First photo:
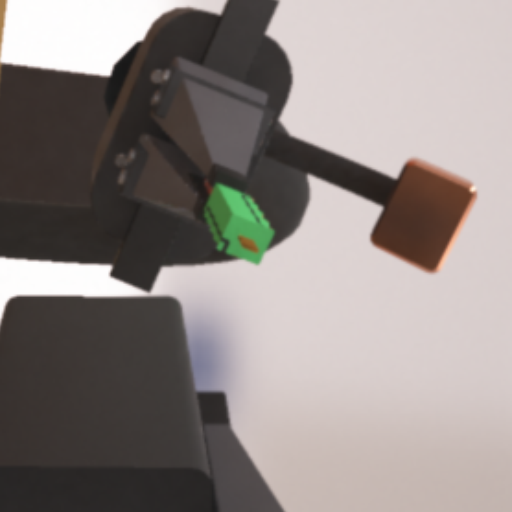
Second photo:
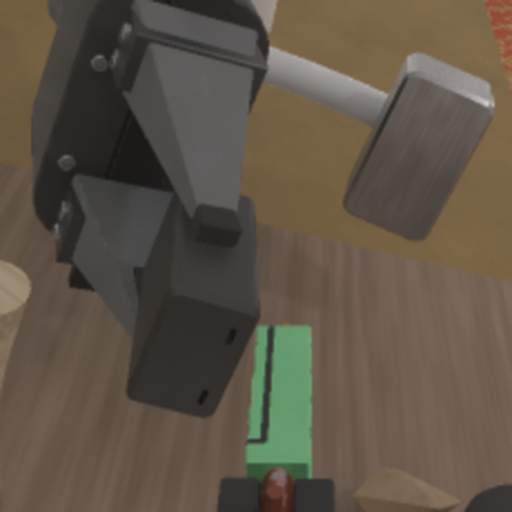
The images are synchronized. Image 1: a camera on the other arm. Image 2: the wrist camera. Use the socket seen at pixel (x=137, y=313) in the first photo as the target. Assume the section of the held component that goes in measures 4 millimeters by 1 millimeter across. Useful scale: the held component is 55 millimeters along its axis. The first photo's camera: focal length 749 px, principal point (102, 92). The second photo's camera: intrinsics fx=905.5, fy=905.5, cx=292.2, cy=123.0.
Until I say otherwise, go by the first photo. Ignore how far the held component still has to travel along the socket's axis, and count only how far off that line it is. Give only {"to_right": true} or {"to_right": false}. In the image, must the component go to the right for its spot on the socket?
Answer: {"to_right": false}

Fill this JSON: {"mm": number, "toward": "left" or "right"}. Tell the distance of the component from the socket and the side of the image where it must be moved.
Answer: {"mm": 25, "toward": "left"}

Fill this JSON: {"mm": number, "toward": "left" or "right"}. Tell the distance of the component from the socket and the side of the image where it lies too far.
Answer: {"mm": 25, "toward": "right"}

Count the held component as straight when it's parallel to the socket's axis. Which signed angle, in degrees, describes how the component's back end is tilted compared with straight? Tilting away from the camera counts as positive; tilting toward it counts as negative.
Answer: +5°

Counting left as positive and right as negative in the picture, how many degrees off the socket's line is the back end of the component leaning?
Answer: 2°

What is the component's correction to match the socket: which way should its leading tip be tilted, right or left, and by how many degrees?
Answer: Left, 2 degrees
